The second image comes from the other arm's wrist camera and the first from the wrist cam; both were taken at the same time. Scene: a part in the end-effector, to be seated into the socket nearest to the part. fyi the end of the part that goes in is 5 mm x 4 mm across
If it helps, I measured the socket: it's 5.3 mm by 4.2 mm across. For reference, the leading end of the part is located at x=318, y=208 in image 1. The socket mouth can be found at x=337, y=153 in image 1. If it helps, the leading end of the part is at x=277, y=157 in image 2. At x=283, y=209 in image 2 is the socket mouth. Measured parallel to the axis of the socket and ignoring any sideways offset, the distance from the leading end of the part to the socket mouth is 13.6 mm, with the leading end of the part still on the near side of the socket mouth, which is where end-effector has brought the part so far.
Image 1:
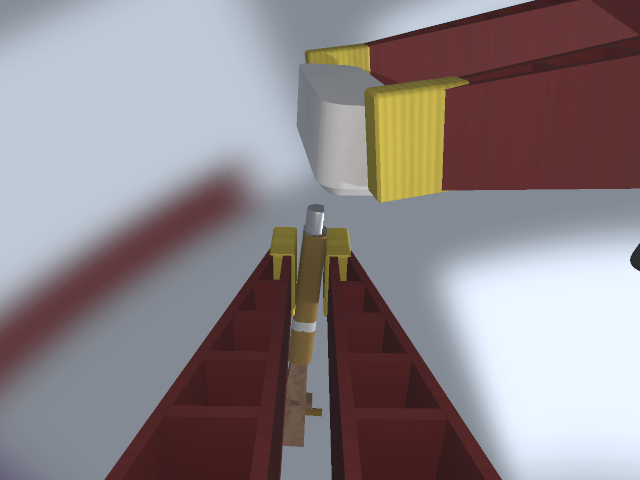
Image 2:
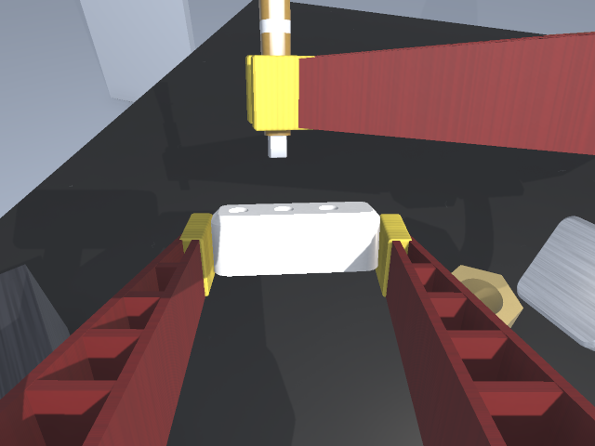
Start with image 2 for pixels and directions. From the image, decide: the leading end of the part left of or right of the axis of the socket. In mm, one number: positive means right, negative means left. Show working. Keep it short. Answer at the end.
Tip at x=277, y=157, socket at x=283, y=209
Gap along the axis ≈ 13.6 mm
Pushed straight in, it lands at x=278, y=206
Its miss has a component of 5.0 px left
Scale that way ≈ 3.66 px/mm
Offset = 5.0 / 3.66 = 1.4 mm
Answer: -1.4

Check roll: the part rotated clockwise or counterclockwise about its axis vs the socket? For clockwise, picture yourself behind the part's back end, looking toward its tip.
counterclockwise

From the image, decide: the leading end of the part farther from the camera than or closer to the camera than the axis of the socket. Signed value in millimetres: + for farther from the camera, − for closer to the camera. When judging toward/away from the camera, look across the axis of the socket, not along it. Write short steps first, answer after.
Image 2: tip at x=277, y=157, socket at x=283, y=209
Image 1: tip at x=318, y=208, socket at x=337, y=153
Let g be the gap along the axis, d the offset away from image 2's camera, and s the offset to the right in image 2
s ≈ -1.4 mm
In image 2 it looks 14.0 mm out along the axis: 0.96 g + 0.28 d = 14.0
In image 1 it looks -3.4 mm across the axis (right is positive): -0.97 d + 0.22 s = -3.4
Solving: g = 13.7 mm, d = 3.2 mm
Answer: 3.2

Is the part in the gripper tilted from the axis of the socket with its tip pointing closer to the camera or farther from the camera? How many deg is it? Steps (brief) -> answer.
If it were straight, the part would be seen about 80° from end-on
It's seen about 83° from end-on
Its back end leans 83 - 80 = 3° farther from the camera, so its tip points closer to the camera
Answer: 3° closer

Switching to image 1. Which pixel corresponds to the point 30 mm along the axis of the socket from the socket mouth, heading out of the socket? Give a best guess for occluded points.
x=327, y=270

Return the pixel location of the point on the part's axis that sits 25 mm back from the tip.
x=307, y=296

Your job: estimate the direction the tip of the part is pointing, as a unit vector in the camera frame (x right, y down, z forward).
[0.11, -0.88, -0.45]

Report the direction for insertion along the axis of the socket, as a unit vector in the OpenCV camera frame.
[0.06, -0.88, -0.46]

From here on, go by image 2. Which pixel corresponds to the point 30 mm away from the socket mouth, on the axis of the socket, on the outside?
x=282, y=93

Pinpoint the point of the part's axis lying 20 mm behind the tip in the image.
x=276, y=78

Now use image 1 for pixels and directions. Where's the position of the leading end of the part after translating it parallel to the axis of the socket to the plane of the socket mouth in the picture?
x=321, y=151

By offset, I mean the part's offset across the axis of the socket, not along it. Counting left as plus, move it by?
-3.4 mm

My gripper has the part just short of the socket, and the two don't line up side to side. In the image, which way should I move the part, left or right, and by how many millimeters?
Right, 3.4 mm
